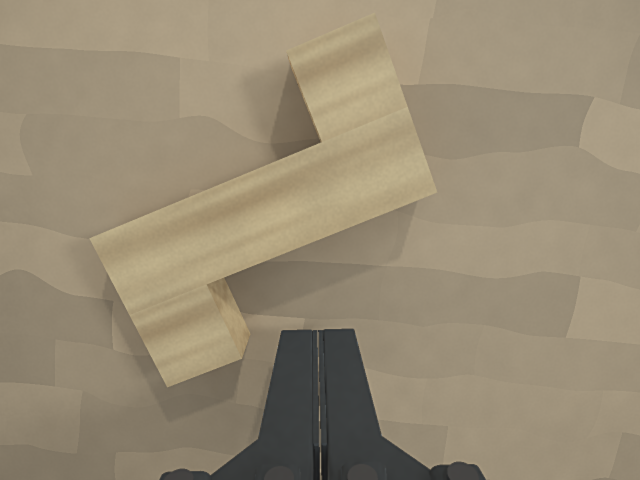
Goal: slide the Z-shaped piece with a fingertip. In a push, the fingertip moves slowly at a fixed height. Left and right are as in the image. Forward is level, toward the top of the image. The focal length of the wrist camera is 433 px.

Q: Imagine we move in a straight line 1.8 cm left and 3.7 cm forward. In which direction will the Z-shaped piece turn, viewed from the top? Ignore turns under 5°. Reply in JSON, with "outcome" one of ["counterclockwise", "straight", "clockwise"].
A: {"outcome": "clockwise"}
